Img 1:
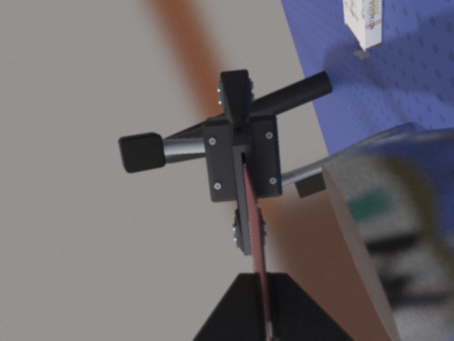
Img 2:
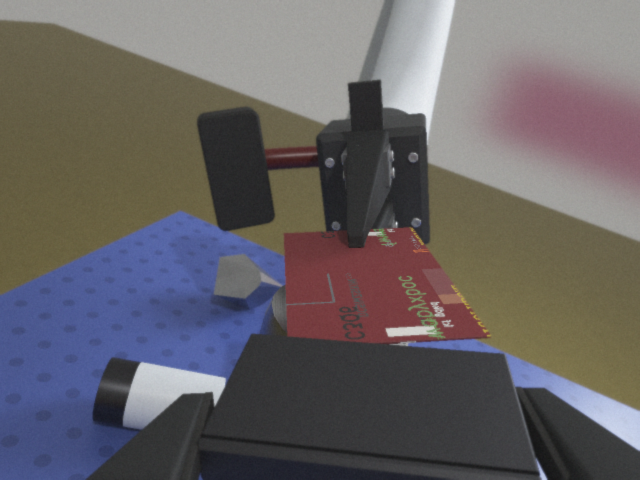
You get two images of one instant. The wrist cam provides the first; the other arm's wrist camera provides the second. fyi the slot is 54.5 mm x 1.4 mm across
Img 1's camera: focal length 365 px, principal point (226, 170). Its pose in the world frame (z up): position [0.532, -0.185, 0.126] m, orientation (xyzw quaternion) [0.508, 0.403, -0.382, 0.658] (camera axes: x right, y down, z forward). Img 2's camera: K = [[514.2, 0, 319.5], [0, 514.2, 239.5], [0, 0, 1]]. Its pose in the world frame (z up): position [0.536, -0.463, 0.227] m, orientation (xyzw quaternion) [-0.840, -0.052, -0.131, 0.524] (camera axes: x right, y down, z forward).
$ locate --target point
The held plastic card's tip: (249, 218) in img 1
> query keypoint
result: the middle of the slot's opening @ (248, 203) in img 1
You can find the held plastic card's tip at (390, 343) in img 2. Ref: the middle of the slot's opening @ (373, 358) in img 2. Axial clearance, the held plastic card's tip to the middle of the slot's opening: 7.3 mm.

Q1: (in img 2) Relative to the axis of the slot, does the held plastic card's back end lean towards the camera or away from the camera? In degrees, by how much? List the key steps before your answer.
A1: Leading end at (390, 343)
50 mm back along its center line: (361, 265)
If it were straight, that would be at (395, 261)
The difference has a component of 5.6 px away from the camera
At about 2.56 px/mm, that's 5.6 / 2.56 = 2.2 mm
Its back end leans asin(2.2 / 50) = 3° that way, so its leading end points towards the camera
Answer: Away, 3°

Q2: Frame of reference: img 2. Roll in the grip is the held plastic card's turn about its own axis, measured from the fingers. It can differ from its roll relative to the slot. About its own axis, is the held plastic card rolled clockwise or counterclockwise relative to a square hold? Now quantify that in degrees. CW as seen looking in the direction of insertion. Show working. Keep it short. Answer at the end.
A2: Across its leading end, its midline runs from (293, 349) to (486, 337)
Square in the fingers, that would run from (294, 356) to (486, 329)
So it's rolled about 5° counterclockwise
Answer: Counterclockwise, 5°

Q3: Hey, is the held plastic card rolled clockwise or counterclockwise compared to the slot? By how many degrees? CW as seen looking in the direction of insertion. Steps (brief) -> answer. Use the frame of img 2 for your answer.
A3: Across its leading end, its midline runs from (293, 349) to (486, 337)
Matched to the slot, that would run from (293, 348) to (486, 338)
So it's rolled about 1° clockwise
Answer: Clockwise, 1°
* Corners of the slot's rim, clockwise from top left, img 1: (241, 154), (244, 154), (253, 247), (251, 247)
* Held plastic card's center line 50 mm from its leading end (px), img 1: (257, 258)
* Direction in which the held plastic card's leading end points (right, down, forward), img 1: [0.00, -0.15, 0.99]
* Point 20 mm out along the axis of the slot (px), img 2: (377, 316)
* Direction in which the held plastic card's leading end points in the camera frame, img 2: [0.08, 0.36, -0.93]
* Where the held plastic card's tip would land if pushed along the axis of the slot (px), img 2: (390, 359)
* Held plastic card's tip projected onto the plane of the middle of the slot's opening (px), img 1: (248, 210)
